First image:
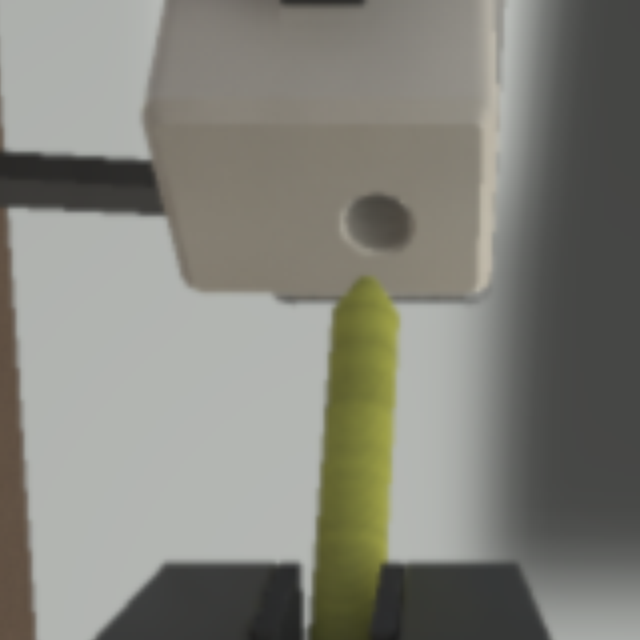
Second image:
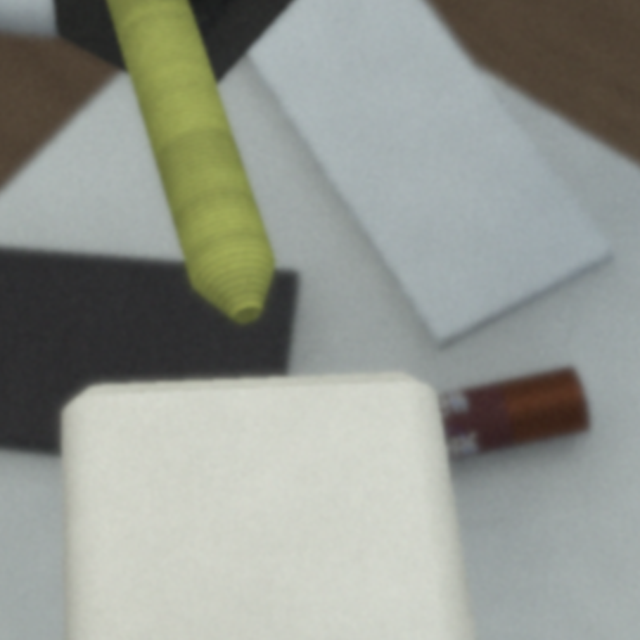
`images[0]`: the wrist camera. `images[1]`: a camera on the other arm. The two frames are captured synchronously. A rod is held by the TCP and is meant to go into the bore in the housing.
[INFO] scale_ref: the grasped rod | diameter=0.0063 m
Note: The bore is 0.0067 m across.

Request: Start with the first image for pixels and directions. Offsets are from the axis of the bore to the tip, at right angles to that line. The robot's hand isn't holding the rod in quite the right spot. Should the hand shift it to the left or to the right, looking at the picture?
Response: It should shift it to the right.

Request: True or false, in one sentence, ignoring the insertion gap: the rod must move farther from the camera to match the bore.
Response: True, it must move farther from the camera.

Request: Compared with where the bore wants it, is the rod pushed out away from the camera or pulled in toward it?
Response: Pulled in

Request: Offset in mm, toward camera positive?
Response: 2.4 mm

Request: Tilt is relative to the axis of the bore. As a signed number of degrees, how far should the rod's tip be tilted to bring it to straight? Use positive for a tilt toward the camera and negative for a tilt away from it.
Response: -11°

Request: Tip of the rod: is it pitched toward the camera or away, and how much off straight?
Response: Toward, 11°
